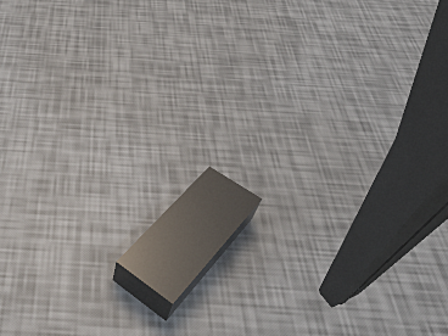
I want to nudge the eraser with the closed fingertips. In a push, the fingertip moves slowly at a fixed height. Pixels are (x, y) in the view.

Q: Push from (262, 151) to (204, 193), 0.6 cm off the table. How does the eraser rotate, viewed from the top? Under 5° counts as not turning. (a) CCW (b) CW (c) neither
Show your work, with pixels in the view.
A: In the view, it goes mostly left.
The center of mass is at (189, 238).
The push's line passes above the center of mass.
Pushing left, above the center of mass, turns it counterclockwise.
Answer: a
